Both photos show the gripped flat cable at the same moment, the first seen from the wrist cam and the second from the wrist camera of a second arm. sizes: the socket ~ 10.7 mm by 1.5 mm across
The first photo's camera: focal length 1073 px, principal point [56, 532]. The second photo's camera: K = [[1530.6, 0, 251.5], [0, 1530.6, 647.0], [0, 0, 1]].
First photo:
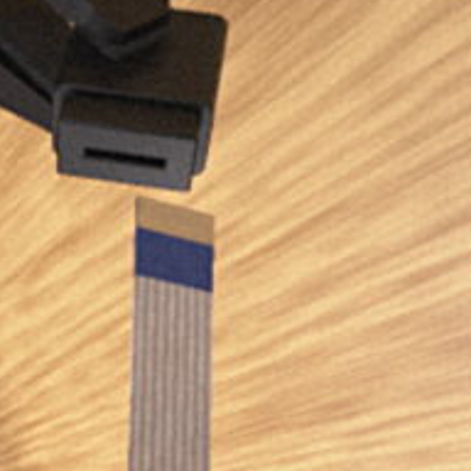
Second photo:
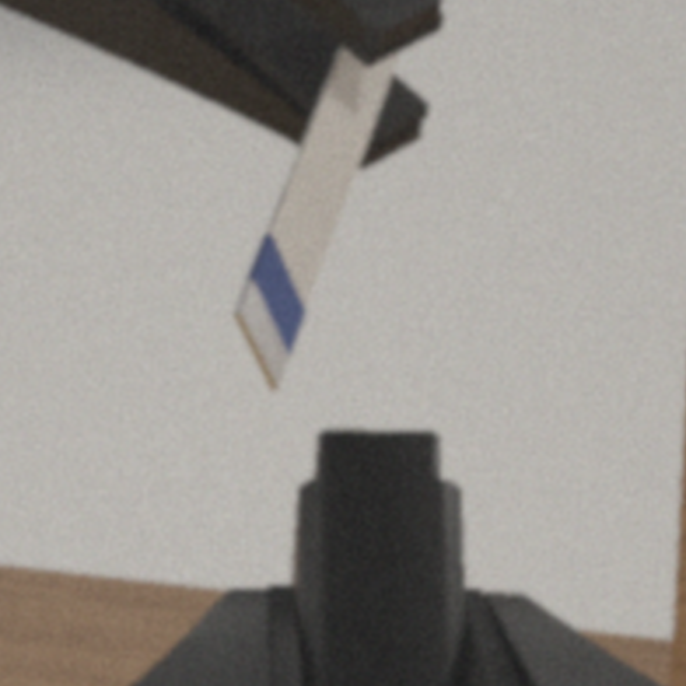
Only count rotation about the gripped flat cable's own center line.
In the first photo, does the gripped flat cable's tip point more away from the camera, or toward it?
away

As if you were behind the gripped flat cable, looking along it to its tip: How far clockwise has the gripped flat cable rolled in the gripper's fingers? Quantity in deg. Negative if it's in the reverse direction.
23

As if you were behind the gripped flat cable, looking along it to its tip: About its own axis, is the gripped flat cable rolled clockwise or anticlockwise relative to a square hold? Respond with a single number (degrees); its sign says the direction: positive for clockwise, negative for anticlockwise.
23
